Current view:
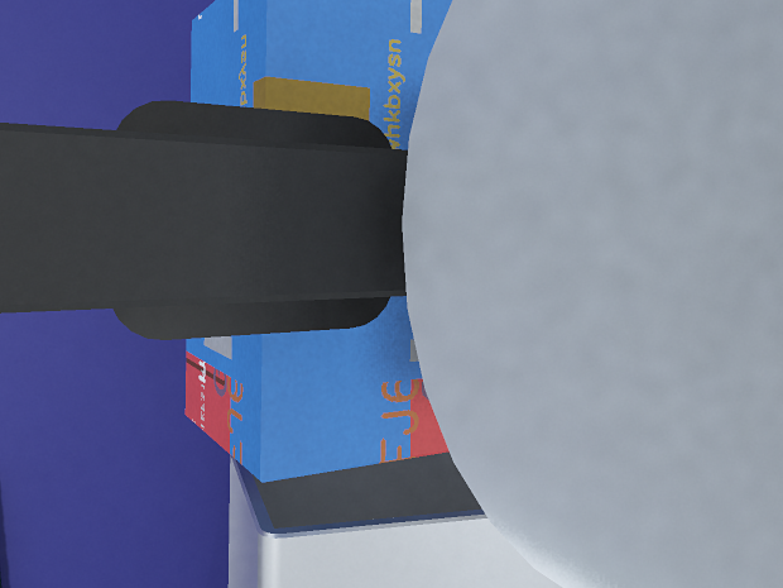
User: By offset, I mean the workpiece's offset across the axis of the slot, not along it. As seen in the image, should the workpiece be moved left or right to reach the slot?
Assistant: Right

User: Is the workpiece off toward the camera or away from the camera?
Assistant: toward the camera
